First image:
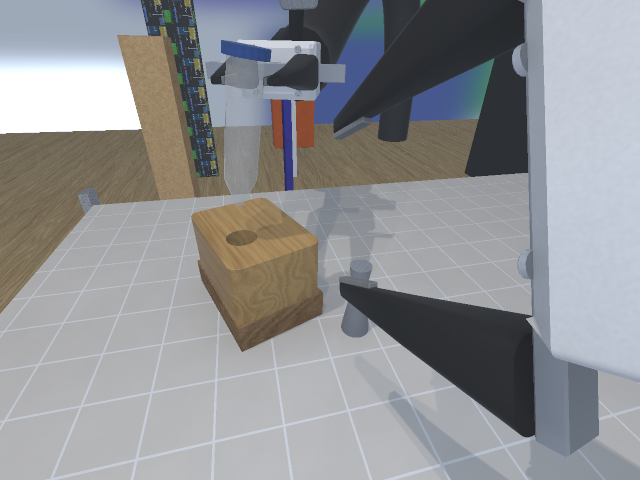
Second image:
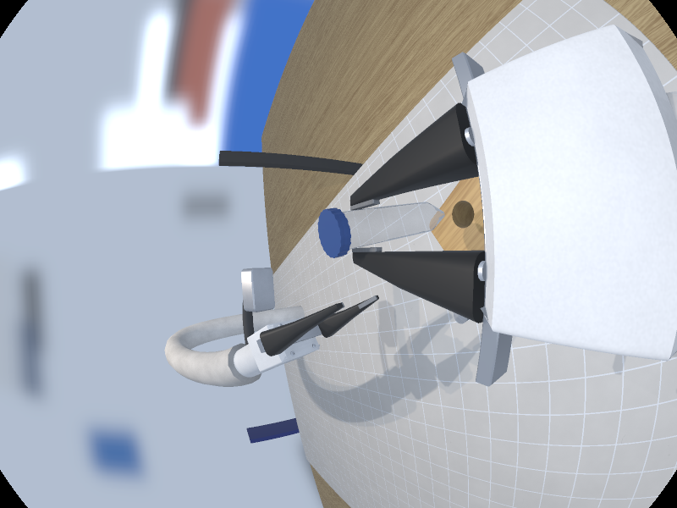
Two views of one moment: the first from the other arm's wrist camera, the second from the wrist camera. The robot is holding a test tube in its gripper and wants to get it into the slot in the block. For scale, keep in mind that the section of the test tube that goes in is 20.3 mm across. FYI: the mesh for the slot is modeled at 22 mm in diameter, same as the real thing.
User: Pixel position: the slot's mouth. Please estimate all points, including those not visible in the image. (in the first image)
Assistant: (241, 237)

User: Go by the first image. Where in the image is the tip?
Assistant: (239, 204)

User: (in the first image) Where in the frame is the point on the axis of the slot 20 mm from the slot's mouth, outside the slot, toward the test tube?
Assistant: (238, 212)

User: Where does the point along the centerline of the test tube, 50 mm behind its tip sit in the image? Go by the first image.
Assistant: (242, 128)

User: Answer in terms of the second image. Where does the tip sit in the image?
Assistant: (442, 214)

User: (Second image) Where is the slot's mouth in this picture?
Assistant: (462, 214)

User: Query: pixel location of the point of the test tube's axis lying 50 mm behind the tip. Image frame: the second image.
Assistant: (391, 222)

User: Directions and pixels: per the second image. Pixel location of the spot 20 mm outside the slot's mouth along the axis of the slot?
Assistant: (448, 212)

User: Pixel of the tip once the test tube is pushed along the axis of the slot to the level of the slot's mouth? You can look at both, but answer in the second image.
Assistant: (461, 216)

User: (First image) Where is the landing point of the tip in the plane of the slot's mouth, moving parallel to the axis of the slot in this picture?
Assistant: (243, 238)

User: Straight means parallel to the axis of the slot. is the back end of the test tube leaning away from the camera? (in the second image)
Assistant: no

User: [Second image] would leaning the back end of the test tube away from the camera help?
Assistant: yes

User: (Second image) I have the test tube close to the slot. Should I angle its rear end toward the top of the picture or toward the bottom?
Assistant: Top

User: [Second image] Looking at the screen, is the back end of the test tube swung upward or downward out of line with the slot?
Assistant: downward

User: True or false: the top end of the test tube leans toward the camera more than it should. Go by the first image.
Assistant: True

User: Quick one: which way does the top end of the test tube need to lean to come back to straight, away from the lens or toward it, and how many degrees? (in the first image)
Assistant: Away from the lens, 2.8°

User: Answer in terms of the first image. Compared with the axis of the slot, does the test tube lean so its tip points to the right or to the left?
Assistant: left

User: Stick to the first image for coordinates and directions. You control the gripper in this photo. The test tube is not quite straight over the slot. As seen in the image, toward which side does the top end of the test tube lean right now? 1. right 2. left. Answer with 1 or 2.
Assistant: 1

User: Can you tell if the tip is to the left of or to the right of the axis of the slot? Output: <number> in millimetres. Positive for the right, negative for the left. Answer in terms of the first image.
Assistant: 1.2

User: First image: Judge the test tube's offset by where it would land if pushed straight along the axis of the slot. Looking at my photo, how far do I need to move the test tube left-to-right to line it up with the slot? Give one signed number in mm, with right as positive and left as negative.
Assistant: -1.2 mm
